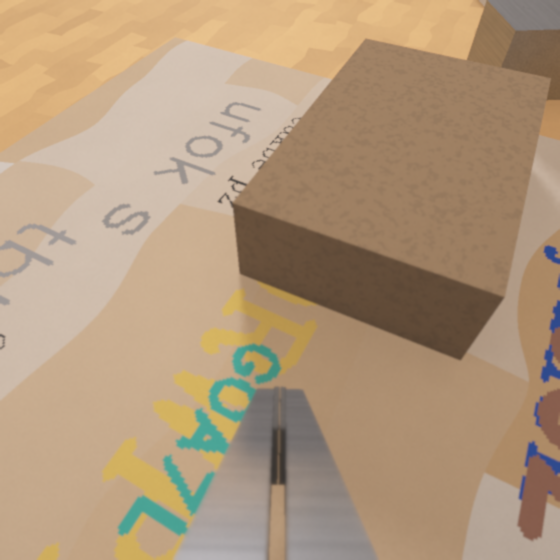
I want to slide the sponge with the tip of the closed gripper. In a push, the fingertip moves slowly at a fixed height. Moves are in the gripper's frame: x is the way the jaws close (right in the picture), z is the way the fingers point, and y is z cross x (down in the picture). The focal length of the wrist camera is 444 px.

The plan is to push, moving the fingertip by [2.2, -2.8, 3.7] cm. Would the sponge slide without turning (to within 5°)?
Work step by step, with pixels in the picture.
The push goes from [279, 411] to [362, 254].
In the picture, it goes mostly up.
The center of mass is at [404, 170].
The push's line passes through the center of mass.
Pushing up, through the center of mass, slides it with almost no turn.
Answer: Yes

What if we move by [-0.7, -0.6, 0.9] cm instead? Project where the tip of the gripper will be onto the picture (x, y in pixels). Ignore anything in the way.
[248, 368]
